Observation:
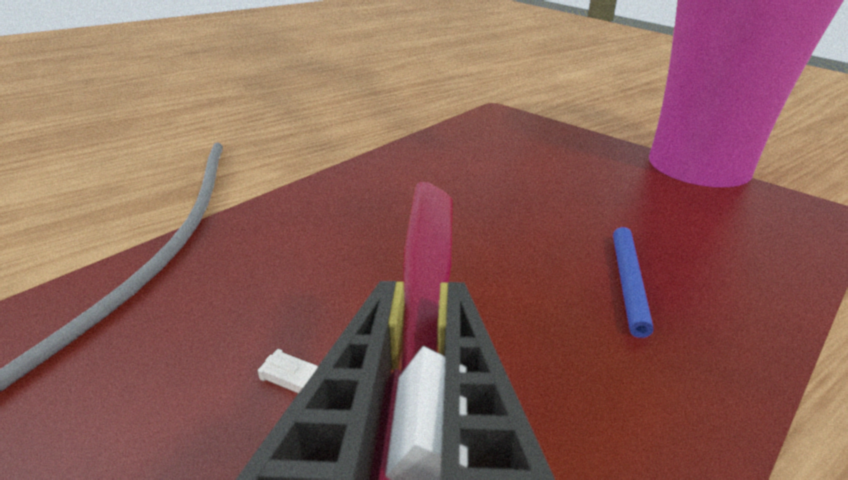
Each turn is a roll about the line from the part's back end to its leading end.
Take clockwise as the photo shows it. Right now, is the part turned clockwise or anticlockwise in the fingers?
clockwise
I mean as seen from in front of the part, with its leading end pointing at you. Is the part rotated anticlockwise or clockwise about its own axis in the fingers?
anticlockwise
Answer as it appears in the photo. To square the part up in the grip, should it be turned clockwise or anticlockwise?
anticlockwise
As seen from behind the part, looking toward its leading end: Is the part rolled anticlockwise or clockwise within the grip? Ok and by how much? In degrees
clockwise, 31 deg
